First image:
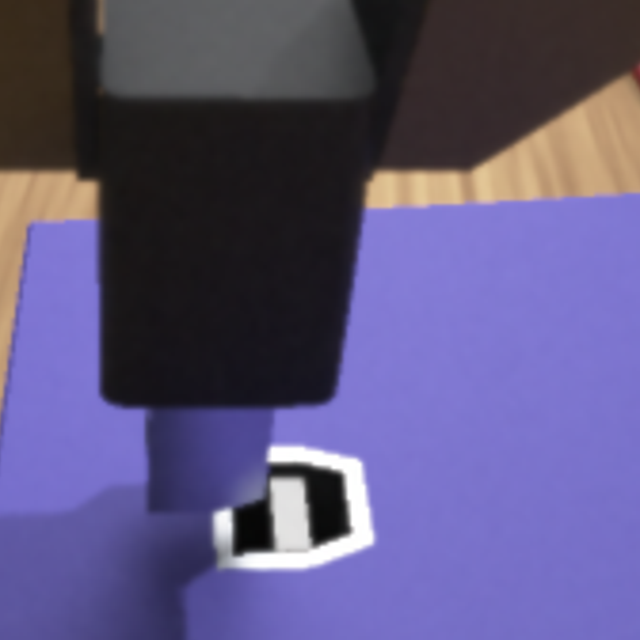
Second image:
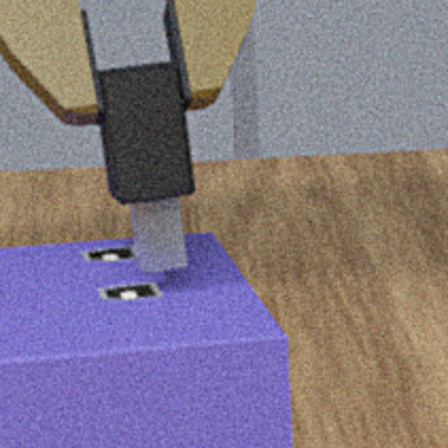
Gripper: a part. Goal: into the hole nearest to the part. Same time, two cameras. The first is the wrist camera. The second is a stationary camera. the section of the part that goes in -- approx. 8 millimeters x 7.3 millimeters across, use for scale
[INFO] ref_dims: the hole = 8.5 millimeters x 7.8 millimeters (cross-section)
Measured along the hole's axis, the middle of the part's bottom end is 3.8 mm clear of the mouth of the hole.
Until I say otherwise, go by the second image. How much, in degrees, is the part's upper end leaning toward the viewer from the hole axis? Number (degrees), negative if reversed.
-2.7

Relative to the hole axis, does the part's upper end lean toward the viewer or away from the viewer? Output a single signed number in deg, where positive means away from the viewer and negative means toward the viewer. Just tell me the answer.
2.7

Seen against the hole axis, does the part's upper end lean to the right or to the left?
Left

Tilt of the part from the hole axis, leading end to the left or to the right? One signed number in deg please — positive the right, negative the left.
3.9

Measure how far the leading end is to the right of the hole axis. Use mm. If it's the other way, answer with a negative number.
6
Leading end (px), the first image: [203, 467]
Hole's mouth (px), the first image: [290, 505]
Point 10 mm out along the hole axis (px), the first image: [294, 394]
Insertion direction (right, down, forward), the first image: [0.07, 0.88, 0.47]
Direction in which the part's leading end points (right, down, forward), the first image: [0.01, 0.86, 0.52]
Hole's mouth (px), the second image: [129, 292]
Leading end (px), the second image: [162, 267]
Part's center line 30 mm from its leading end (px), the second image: [137, 83]
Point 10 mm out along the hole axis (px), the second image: [125, 232]
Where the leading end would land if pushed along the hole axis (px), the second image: [163, 289]
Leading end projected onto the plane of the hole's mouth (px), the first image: [204, 507]
